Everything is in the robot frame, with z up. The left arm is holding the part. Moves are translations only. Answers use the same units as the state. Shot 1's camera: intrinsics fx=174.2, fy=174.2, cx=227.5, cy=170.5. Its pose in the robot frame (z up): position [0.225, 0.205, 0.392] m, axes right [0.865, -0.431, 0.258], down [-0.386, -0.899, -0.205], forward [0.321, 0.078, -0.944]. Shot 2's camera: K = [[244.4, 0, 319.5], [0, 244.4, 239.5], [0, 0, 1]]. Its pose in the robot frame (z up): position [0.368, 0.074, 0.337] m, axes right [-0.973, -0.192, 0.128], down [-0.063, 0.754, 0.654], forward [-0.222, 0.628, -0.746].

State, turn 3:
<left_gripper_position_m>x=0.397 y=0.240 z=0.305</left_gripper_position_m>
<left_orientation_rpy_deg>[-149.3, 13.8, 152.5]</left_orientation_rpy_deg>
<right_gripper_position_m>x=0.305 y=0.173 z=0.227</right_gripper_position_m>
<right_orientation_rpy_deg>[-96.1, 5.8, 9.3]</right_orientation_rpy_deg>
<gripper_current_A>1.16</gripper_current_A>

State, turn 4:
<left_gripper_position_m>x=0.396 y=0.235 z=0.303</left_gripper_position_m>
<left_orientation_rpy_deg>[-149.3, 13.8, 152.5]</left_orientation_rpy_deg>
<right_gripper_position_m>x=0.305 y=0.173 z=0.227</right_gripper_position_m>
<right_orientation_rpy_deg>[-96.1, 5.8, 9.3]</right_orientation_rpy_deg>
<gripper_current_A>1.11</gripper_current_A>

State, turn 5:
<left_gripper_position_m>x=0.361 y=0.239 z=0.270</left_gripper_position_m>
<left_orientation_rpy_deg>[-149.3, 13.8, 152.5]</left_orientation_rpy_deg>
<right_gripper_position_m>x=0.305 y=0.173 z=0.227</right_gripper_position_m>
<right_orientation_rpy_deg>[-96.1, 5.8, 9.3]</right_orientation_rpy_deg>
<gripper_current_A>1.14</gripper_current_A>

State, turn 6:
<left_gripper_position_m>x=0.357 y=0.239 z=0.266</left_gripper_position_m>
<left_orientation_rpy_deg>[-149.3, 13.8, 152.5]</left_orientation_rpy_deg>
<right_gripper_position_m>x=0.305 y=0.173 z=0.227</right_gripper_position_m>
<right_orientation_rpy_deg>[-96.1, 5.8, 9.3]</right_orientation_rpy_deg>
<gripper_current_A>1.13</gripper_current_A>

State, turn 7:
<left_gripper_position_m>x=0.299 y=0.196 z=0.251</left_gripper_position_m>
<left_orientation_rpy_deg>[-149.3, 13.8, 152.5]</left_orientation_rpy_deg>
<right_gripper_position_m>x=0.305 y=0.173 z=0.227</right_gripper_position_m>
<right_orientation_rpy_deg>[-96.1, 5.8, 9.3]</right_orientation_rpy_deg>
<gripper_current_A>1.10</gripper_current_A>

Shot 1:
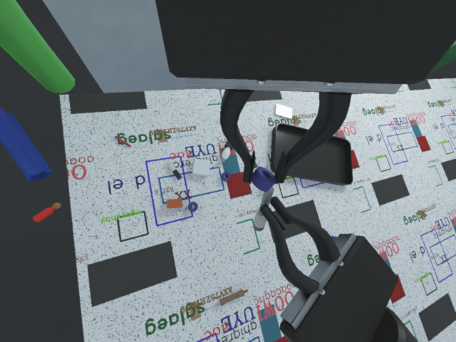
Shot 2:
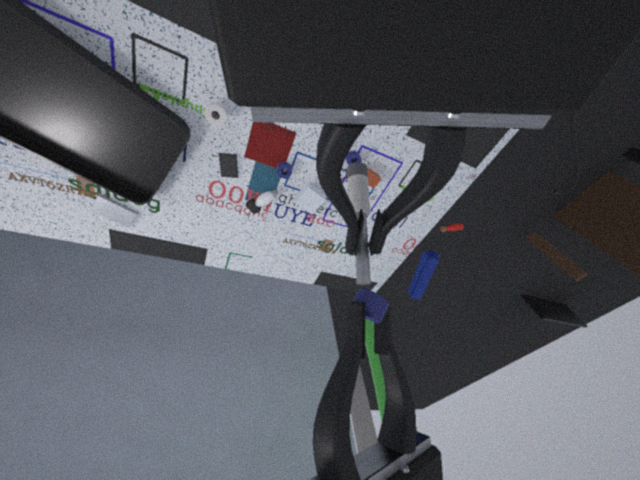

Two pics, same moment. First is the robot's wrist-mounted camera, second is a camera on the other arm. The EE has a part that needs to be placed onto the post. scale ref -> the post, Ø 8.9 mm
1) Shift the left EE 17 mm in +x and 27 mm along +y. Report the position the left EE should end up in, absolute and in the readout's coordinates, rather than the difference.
x=0.316 y=0.223 z=0.251
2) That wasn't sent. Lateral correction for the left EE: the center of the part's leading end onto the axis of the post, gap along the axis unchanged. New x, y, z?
x=0.308 y=0.191 z=0.254
